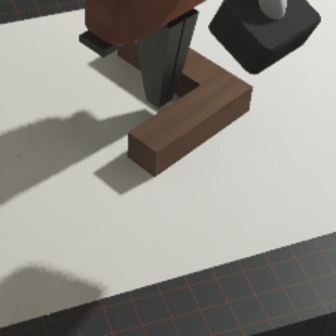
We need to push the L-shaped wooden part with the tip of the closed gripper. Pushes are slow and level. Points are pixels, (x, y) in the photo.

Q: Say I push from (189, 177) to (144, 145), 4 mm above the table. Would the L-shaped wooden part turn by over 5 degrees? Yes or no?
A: Yes
